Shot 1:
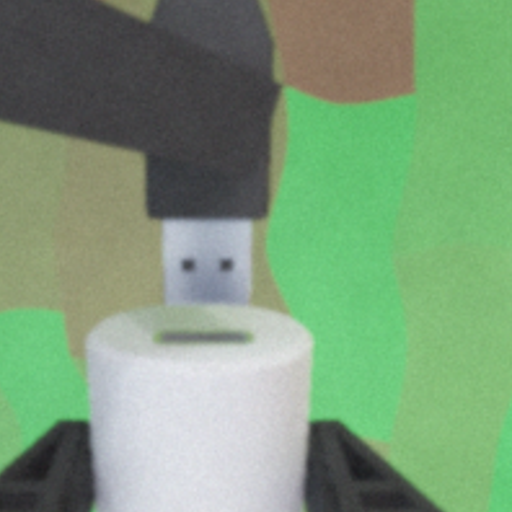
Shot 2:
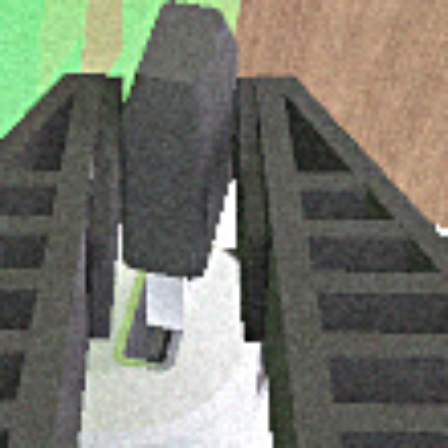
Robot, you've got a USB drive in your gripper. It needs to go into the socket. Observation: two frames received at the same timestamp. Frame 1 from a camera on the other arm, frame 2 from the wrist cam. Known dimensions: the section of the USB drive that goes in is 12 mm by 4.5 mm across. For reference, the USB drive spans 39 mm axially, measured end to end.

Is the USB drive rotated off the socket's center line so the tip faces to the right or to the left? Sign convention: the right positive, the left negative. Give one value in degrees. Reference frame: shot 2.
0.0
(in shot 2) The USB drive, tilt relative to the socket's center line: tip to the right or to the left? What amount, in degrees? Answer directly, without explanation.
0.0°
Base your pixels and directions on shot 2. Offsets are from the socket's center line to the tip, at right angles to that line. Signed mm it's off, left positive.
-2.7 mm
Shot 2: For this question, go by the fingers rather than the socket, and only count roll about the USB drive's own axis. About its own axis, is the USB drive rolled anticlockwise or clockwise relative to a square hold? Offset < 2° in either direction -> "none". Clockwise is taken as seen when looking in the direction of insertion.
clockwise
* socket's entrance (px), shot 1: [203, 337]
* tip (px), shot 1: [207, 302]
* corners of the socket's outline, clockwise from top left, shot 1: [161, 332], [245, 332], [247, 342], [160, 342]
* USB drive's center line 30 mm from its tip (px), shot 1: [208, 70]
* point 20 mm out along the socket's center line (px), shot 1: [204, 197]
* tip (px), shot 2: [177, 287]
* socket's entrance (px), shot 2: [155, 317]
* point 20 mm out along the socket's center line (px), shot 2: [154, 208]
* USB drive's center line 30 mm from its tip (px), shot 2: [180, 106]
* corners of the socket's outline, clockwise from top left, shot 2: [146, 273], [187, 280], [164, 364], [121, 356]
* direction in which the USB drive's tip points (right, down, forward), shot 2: [-0.02, 0.73, 0.69]
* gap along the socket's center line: 6.0 mm
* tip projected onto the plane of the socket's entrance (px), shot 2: [177, 318]
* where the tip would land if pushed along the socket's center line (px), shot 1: [206, 342]
